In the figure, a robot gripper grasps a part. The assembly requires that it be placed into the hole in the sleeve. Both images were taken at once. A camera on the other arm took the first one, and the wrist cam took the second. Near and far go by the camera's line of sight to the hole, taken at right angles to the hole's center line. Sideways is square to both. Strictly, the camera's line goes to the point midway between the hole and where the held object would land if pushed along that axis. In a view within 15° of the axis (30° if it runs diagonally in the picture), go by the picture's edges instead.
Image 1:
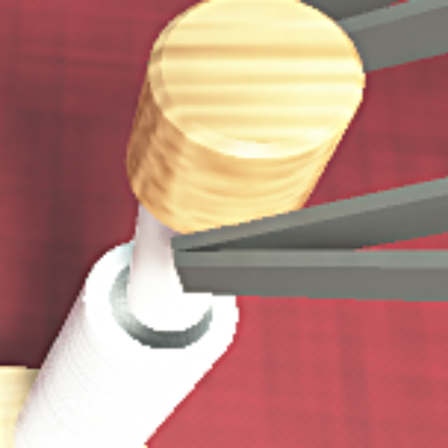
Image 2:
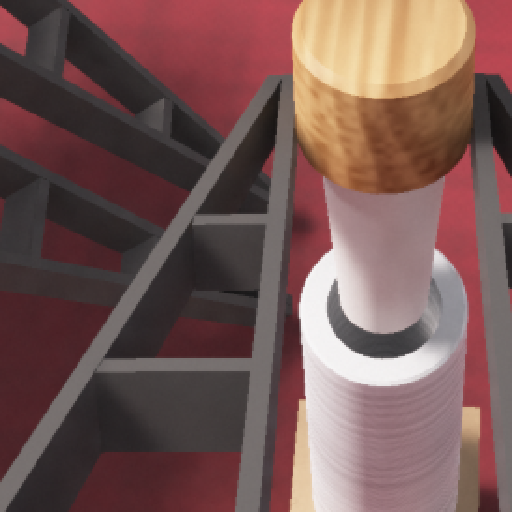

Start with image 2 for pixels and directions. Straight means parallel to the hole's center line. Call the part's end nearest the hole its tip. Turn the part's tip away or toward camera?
away
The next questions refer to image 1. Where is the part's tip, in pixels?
[167, 295]
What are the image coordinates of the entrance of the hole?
[161, 303]
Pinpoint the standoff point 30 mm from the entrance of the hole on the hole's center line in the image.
[244, 179]
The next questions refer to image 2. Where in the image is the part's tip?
[384, 296]
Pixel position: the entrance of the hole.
[384, 305]
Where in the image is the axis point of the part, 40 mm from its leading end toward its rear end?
[383, 68]
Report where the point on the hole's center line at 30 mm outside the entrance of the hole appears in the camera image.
[383, 170]
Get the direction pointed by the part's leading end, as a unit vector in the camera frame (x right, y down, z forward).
[-0.01, 0.78, 0.63]
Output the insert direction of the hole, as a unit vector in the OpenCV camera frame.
[-0.01, 0.69, 0.72]
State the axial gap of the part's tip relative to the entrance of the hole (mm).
2.4 mm
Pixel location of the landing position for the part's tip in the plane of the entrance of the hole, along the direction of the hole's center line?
[384, 306]
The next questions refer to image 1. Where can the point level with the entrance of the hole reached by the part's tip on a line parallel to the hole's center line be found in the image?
[161, 303]
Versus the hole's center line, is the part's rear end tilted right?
no
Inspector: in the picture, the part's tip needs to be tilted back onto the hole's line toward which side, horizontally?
Left
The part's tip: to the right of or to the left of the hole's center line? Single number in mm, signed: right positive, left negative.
0.1
